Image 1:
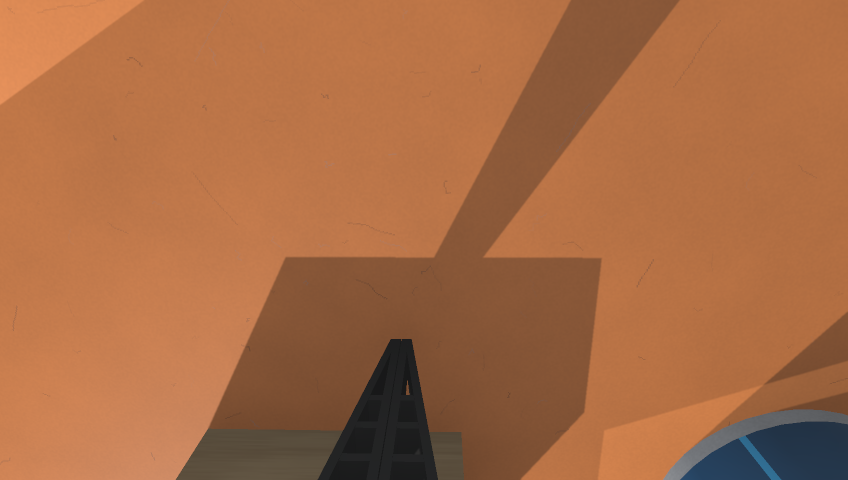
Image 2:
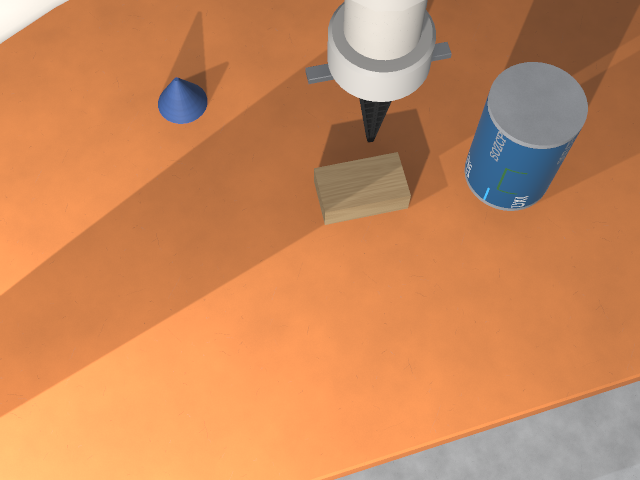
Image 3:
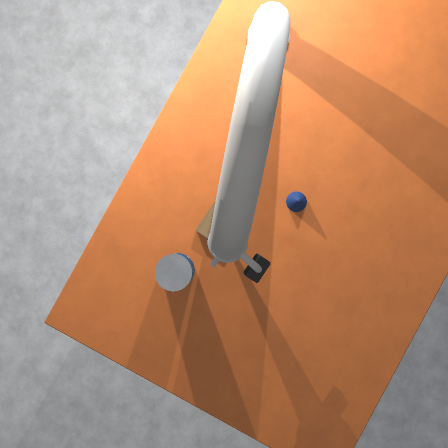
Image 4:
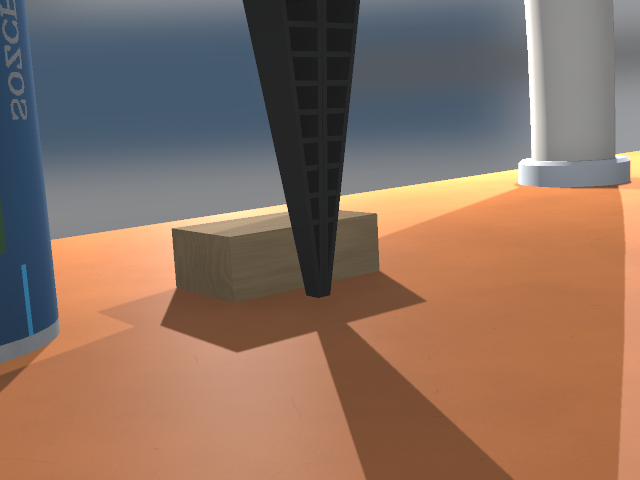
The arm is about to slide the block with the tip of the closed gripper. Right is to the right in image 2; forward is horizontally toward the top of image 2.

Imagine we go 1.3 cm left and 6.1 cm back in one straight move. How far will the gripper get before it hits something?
About 2.8 cm
